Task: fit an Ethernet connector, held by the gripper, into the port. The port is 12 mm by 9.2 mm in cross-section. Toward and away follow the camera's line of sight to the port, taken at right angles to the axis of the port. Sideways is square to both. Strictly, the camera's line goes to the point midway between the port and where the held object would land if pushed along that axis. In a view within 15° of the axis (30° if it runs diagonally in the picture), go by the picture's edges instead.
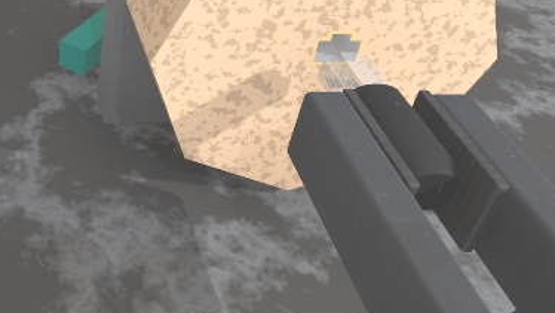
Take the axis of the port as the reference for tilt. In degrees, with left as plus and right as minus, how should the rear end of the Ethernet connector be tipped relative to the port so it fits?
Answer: -3°
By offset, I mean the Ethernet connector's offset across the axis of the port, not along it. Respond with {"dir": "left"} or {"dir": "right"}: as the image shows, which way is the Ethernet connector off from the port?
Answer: {"dir": "left"}
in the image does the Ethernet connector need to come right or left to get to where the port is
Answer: right
